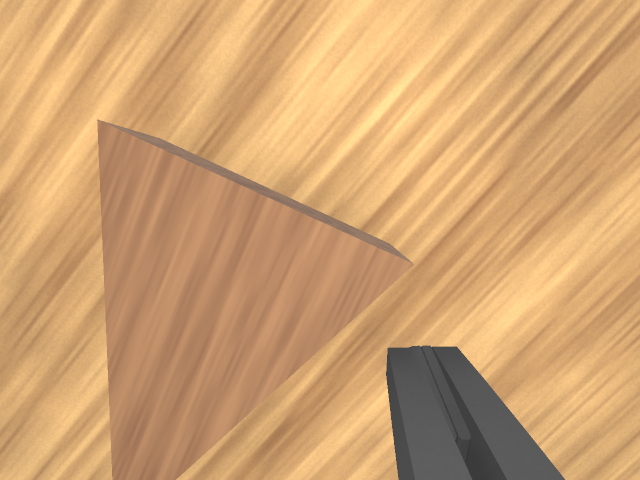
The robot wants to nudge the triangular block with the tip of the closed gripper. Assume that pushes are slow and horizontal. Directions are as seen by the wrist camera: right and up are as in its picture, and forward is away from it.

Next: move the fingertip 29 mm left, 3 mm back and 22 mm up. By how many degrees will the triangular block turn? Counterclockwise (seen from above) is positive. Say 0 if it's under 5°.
21
